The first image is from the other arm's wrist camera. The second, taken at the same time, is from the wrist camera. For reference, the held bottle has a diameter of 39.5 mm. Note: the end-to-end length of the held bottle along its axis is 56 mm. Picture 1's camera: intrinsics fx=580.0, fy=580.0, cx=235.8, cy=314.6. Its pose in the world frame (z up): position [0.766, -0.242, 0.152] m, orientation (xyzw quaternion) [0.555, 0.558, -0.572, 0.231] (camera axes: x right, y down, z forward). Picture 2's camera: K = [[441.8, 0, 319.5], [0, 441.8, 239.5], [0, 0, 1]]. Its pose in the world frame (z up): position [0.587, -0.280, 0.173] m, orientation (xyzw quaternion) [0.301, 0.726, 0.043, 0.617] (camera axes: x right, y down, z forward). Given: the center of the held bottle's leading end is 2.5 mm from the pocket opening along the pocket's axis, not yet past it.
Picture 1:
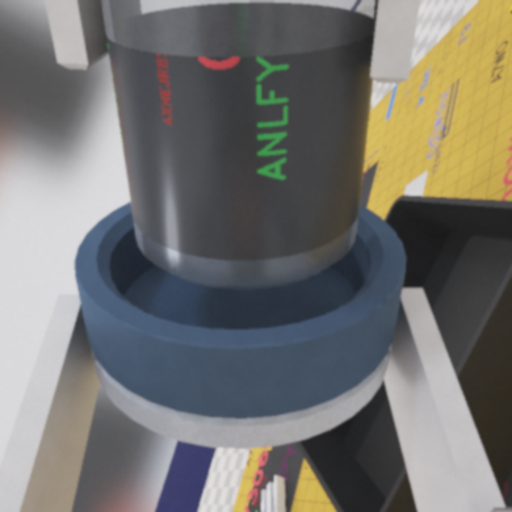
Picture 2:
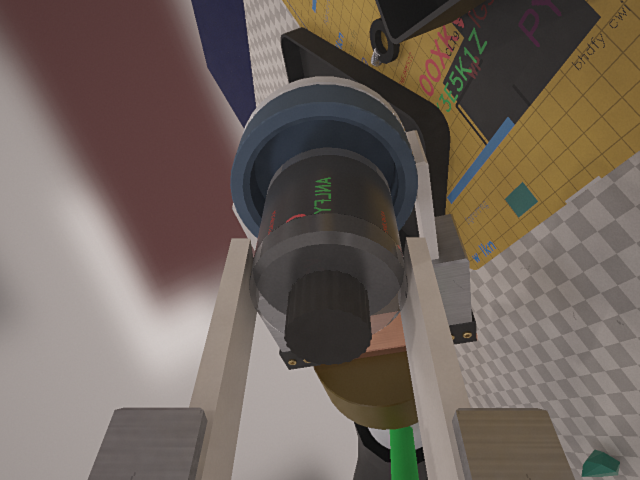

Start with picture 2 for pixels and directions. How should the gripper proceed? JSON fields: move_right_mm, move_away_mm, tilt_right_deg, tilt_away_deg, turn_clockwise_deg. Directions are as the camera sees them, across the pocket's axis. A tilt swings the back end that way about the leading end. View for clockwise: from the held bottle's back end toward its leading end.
{"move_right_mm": -1.5, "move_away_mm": -1.0, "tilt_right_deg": 0, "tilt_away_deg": 0, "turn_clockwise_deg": 0}
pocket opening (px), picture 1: (239,243)
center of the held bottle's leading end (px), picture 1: (245,234)
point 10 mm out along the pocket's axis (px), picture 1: (238,193)
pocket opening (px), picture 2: (324,193)
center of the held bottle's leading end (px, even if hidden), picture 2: (328,200)
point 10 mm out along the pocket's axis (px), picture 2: (323,210)
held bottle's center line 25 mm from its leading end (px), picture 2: (328,250)
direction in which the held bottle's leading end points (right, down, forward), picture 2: [0.02, -0.63, 0.78]
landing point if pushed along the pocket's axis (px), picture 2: (328,196)
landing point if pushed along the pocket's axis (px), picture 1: (245,246)

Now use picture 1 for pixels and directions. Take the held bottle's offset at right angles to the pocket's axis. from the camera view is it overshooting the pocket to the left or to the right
to the right

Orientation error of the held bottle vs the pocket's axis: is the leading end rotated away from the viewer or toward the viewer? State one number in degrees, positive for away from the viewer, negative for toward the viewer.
0
